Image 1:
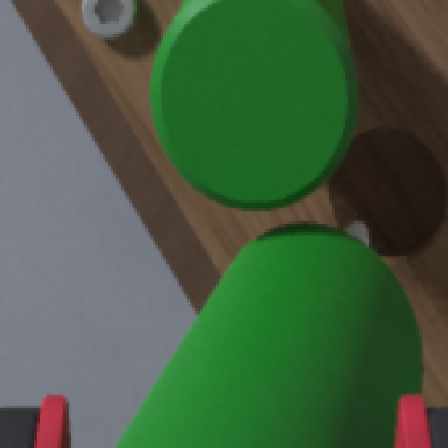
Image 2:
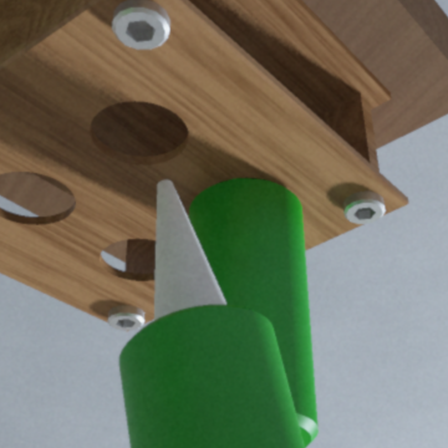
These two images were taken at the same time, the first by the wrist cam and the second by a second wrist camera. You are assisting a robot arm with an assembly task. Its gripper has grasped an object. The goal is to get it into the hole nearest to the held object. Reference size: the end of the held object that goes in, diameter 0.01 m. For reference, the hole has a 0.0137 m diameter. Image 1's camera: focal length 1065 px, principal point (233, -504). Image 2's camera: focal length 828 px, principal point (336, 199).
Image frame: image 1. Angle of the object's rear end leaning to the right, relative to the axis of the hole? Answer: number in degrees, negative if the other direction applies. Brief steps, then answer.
Leading end at (358, 232)
30 mm back along its center line: (303, 375)
If it were straight, that would be at (376, 379)
The difference has a component of 71.9 px to the left
At about 12.59 px/mm, that's 71.9 / 12.59 = 5.7 mm
Its rear end leans asin(5.7 / 30) = 11° that way, so its leading end points to the right
Answer: -11

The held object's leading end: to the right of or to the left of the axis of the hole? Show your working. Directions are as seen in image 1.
Leading end at (358, 232), hole at (388, 194)
Gap along the axis ≈ 9.7 mm
Pushed straight in, it lands at (354, 200)
Its miss has a component of 35.1 px to the left
Scale that way ≈ 8.72 px/mm
Offset = 35.1 / 8.72 = 4.0 mm
Answer: Left
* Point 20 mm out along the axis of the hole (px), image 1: (404, 266)
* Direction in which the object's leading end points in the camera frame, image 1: [0.25, 0.27, 0.93]
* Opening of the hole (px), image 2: (139, 134)
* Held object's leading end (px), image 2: (164, 184)
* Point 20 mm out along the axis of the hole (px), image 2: (130, 253)
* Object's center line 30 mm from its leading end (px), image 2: (205, 387)
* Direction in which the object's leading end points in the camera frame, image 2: [-0.27, -0.77, 0.57]
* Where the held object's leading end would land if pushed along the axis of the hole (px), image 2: (167, 129)
